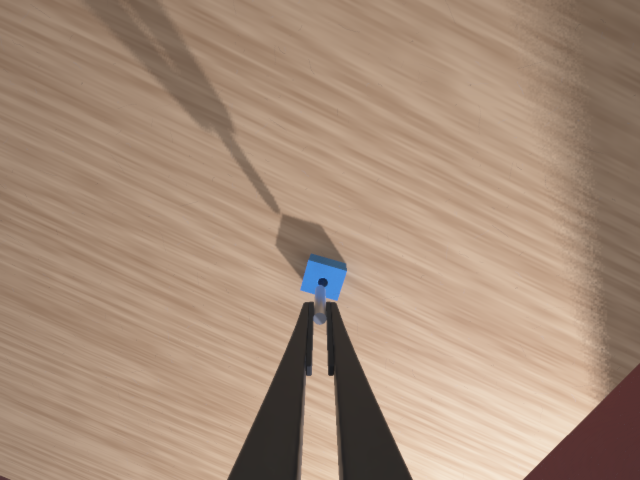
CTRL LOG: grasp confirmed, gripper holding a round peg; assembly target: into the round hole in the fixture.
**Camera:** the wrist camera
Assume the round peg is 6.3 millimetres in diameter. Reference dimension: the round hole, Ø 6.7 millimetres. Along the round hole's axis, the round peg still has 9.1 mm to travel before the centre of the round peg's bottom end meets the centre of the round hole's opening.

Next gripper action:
Tilt the round peg's back end 4 deg to the left, pivoting on its tip. Shift the round peg 1 mm to the right. Then slide it straight in.
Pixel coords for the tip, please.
(320, 287)
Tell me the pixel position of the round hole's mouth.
(322, 282)
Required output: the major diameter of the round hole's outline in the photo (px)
10 px
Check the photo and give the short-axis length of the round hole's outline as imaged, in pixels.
9 px
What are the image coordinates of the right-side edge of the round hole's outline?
(327, 283)
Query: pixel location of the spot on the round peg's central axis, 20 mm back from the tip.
(320, 303)
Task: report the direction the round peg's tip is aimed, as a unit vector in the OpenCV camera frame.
[0.01, -0.21, 0.98]
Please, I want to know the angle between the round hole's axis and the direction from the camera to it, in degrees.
24 deg
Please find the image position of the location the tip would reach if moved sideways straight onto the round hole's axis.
(321, 288)
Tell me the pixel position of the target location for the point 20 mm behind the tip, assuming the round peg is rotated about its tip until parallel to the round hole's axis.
(317, 303)
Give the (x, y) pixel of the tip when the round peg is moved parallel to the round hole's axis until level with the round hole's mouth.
(321, 281)
